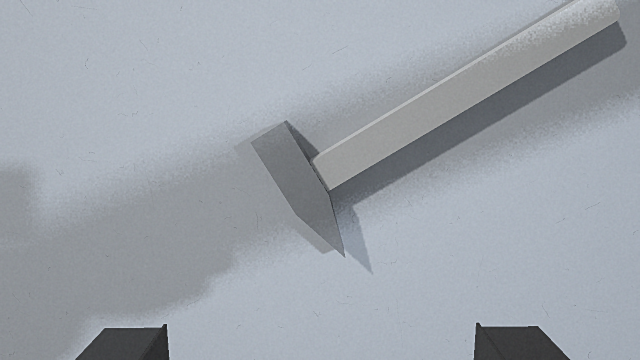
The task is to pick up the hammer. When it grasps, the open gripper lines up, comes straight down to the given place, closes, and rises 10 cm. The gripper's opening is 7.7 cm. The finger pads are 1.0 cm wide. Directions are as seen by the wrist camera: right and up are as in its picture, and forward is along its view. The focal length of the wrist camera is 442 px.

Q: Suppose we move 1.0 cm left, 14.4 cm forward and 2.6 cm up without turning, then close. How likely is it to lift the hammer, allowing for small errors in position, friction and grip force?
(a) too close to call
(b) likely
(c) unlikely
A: a

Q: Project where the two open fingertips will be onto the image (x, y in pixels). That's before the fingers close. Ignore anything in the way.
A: (237, 205) and (370, 204)

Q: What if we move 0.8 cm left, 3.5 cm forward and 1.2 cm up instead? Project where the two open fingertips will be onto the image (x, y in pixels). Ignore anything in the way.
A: (181, 265) and (413, 264)

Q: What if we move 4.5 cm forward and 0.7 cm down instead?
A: (212, 316) and (430, 315)
